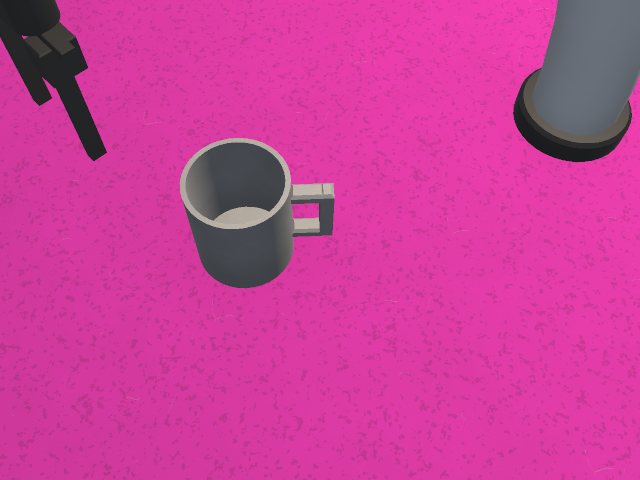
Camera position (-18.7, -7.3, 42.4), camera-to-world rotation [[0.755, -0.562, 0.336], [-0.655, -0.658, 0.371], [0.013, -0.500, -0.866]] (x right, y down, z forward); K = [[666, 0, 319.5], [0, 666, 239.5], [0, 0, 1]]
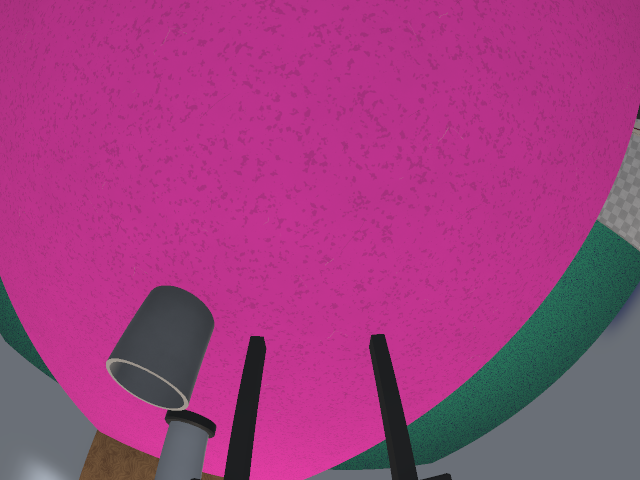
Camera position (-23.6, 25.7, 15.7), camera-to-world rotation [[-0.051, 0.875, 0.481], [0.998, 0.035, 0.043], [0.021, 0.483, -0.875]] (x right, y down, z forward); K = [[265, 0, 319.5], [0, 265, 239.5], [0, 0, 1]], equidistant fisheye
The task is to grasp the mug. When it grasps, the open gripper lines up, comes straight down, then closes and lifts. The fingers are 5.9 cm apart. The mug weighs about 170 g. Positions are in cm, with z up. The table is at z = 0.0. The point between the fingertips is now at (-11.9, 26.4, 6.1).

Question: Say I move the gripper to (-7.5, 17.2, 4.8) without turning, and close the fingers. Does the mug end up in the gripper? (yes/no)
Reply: yes

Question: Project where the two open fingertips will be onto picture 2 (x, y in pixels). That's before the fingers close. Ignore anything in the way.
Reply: (159, 349) and (227, 358)

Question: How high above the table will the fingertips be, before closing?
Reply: 4.8 cm

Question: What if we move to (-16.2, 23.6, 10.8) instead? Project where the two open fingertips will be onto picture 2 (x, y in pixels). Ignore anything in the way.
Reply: (165, 354) and (331, 365)

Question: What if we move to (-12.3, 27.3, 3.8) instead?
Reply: (284, 309) and (379, 307)

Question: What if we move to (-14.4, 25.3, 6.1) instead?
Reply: (241, 308) and (357, 307)

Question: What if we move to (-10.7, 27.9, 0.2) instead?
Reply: (296, 292) and (373, 290)
